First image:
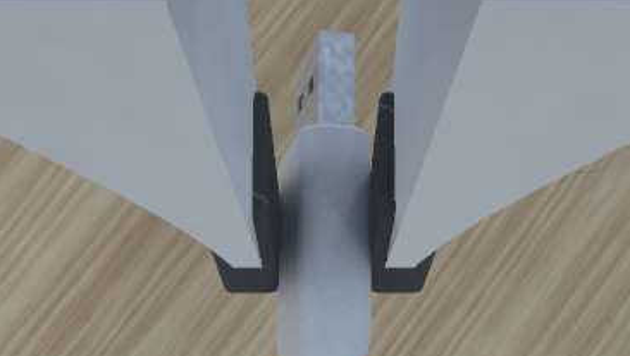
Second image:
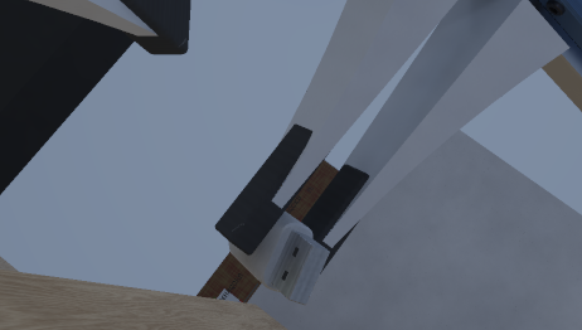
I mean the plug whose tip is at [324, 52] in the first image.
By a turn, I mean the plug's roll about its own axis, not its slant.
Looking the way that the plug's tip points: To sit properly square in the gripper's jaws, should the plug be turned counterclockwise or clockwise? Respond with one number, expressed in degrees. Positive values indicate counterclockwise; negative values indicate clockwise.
14
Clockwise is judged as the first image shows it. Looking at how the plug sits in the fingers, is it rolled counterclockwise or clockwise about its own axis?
Clockwise
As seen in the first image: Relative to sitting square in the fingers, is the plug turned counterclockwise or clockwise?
Clockwise
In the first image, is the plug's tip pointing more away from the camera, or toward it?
Away
